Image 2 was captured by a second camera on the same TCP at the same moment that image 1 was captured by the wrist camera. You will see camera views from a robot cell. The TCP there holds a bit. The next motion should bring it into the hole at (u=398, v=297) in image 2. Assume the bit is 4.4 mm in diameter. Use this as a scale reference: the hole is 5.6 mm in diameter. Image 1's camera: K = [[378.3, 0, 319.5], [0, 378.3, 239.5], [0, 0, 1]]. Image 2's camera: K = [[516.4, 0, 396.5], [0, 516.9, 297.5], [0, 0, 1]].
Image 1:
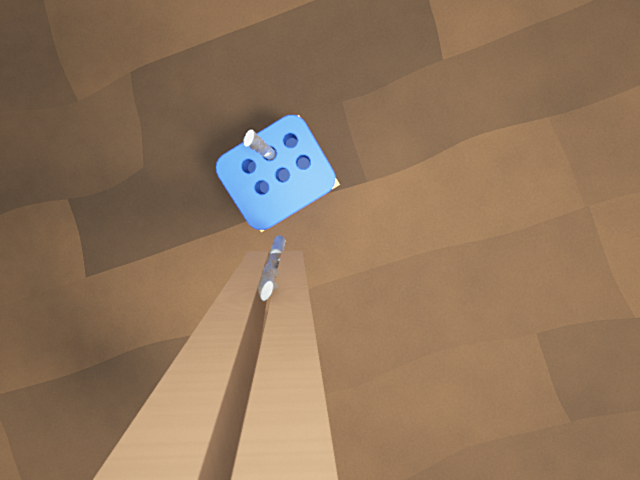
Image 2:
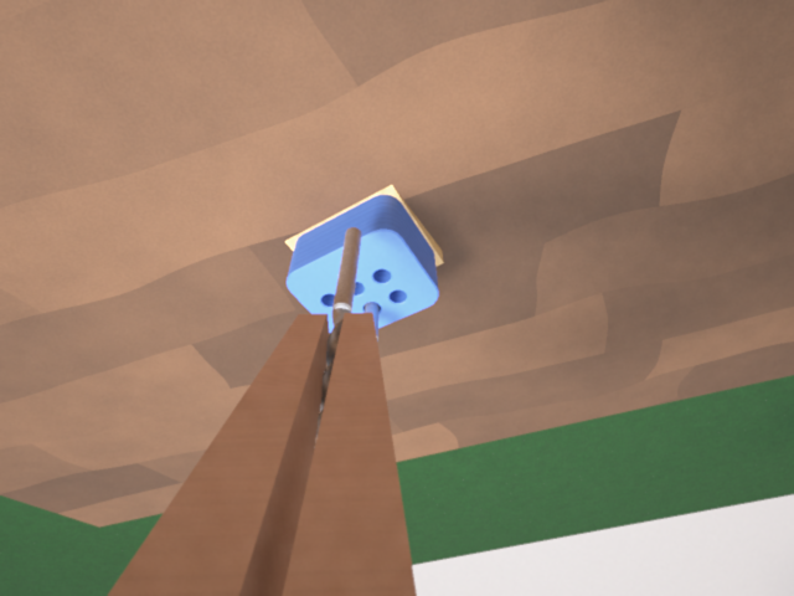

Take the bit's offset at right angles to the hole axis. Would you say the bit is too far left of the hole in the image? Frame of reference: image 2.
Yes
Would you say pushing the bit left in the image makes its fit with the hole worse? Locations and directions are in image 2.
Yes
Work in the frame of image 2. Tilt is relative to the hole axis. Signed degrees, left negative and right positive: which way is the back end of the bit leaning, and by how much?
-2°
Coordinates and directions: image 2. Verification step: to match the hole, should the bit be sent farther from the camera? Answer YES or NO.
YES
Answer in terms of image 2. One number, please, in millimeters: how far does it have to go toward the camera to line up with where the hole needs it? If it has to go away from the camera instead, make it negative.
-28.2 mm
